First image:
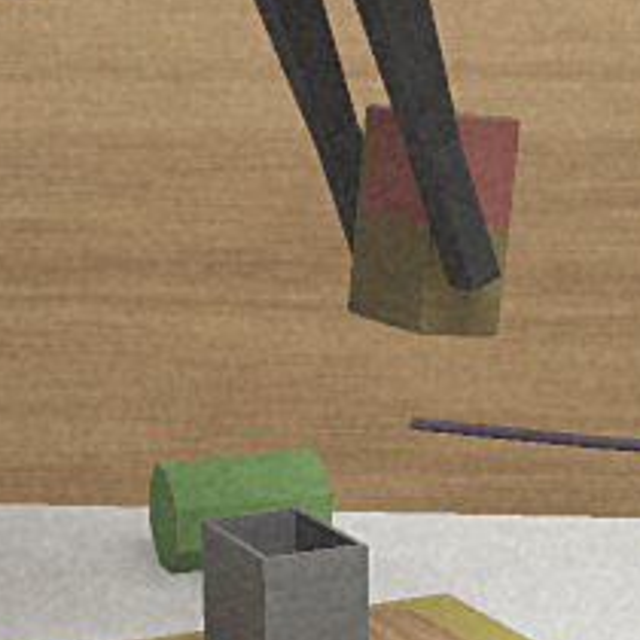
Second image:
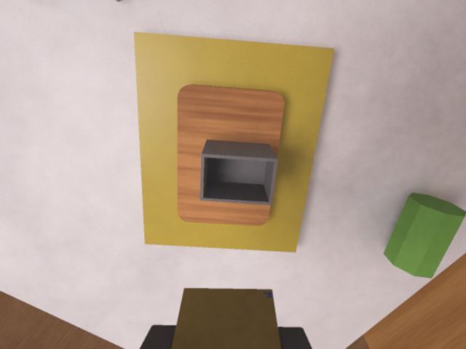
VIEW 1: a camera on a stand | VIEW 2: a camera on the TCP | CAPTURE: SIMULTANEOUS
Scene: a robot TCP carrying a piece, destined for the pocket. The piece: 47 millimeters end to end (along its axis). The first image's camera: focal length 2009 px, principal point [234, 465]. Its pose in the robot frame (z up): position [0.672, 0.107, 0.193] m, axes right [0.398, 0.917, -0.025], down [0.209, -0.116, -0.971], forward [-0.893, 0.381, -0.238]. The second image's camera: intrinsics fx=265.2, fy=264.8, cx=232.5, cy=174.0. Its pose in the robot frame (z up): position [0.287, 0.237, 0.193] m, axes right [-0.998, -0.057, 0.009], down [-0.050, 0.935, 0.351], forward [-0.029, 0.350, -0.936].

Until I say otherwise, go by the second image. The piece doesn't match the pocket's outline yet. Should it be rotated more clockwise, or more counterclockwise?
It should be rotated more clockwise.
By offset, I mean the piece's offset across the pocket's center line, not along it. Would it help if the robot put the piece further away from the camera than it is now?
No
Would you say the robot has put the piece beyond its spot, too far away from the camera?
Yes
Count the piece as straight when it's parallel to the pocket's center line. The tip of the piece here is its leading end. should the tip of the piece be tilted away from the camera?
yes
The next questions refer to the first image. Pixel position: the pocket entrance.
[282, 532]
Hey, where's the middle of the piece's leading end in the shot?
[420, 325]
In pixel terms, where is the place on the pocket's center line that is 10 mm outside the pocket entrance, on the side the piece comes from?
[281, 488]
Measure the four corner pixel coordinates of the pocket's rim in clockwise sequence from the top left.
[209, 520], [295, 508], [358, 544], [267, 557]
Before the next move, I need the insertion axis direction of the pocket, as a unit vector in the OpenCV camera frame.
[0.02, 0.97, 0.24]
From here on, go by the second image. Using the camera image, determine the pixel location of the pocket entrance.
[237, 180]
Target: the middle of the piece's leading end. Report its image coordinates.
[228, 305]
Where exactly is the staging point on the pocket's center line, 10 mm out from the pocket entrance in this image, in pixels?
[238, 188]
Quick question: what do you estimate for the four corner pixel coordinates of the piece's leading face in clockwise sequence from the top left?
[186, 287], [269, 289], [266, 321], [189, 320]
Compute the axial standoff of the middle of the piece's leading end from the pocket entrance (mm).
43.9
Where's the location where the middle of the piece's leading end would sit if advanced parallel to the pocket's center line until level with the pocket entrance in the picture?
[228, 238]
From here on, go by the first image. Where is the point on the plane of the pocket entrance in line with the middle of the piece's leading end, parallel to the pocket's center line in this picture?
[421, 515]
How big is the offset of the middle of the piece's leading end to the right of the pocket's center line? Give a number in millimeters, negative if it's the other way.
31.2
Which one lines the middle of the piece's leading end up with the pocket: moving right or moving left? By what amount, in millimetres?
31.2 mm left
